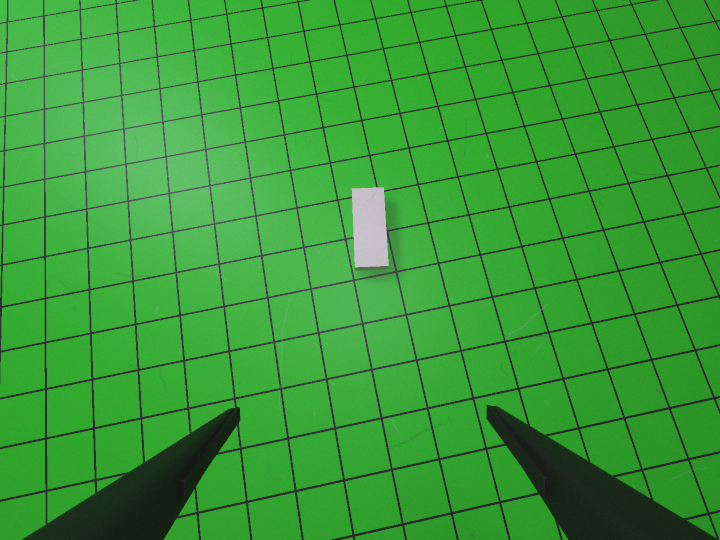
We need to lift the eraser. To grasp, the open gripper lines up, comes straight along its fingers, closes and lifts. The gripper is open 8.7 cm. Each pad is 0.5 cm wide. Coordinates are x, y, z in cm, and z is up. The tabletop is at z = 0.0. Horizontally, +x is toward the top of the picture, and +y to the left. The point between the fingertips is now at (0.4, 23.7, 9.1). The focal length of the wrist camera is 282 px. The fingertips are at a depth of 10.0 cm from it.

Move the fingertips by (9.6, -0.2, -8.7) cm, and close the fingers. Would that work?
Yes

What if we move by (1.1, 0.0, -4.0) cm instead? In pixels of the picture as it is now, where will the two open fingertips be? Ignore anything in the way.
(275, 364) and (449, 363)

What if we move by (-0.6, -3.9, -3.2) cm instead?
(352, 405) and (541, 404)

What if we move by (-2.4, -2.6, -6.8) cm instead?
(331, 419) and (482, 417)
